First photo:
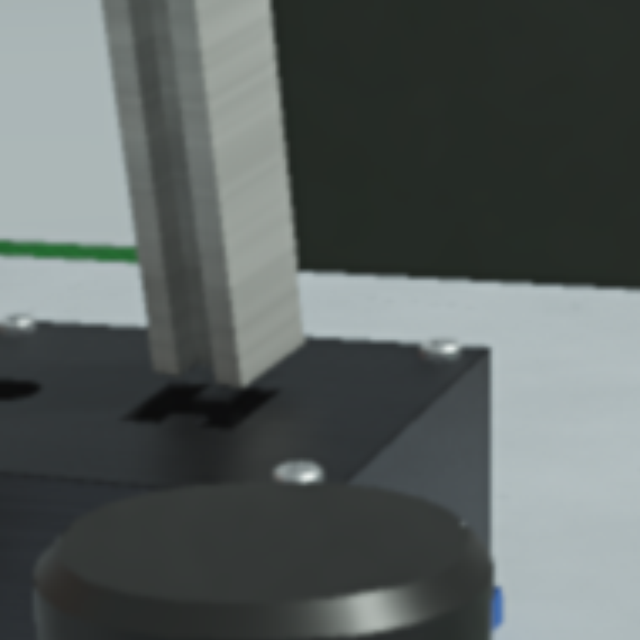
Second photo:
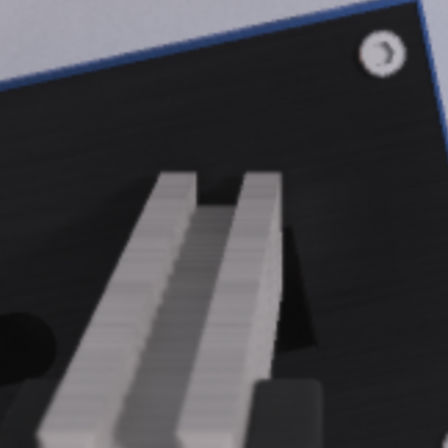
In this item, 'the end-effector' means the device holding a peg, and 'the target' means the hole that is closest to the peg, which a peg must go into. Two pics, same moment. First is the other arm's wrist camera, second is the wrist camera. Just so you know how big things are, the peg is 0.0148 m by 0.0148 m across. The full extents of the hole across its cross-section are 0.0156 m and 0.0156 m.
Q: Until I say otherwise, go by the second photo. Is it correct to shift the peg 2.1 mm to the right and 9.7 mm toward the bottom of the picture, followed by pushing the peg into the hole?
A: Not yet. Tilt the peg's tail end 8° toward the top of the picture, pivoting on its tip. Twist it 12° anticlockwise, as seen from its tail end. Then make that move, and push it straight in.
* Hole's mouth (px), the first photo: [200, 404]
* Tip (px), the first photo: [229, 360]
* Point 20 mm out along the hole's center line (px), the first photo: [191, 257]
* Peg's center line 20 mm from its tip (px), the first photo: [212, 220]
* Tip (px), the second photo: [222, 228]
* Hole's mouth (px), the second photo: [242, 300]
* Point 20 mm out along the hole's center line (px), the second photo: [227, 329]
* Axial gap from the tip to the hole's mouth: 3.1 mm
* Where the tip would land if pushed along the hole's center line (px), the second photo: [225, 225]
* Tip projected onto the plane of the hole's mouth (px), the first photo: [230, 382]

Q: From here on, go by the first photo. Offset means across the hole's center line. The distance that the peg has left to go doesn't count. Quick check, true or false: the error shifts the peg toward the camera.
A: False

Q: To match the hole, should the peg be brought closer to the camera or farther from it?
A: Closer
